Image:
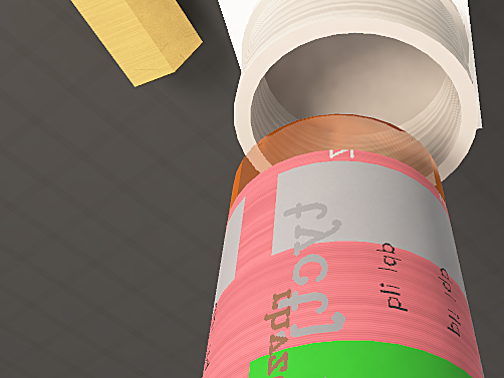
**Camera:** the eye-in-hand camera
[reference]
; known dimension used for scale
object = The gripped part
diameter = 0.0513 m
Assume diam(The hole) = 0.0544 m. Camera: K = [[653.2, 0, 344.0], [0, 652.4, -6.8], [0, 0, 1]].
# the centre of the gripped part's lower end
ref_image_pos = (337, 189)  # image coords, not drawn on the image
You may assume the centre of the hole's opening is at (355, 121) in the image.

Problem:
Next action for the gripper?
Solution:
Tilt the gripped part's rear end 2° left, pivoting on its leading end. Shift the gripped part 5 mm right and 11 mm towards the camera. Then slide it straight in.

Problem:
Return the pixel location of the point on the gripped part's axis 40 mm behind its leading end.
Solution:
(341, 341)

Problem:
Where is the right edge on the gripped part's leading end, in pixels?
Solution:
(431, 187)

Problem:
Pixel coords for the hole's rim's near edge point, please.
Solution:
(356, 33)

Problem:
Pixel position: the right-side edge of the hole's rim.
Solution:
(461, 122)

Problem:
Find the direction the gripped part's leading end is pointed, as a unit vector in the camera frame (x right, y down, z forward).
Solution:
[-0.03, -0.48, 0.88]

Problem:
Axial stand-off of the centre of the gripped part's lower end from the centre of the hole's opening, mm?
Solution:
12 mm

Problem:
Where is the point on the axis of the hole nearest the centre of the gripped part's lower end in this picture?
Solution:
(356, 155)

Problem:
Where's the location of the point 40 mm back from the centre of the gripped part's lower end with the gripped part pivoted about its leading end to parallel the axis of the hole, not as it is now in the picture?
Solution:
(334, 341)

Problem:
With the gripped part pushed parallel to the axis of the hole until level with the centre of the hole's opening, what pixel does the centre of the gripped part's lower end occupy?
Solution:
(338, 154)

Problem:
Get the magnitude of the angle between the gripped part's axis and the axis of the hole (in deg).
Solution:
2°

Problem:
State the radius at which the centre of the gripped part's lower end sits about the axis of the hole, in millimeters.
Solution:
12 mm
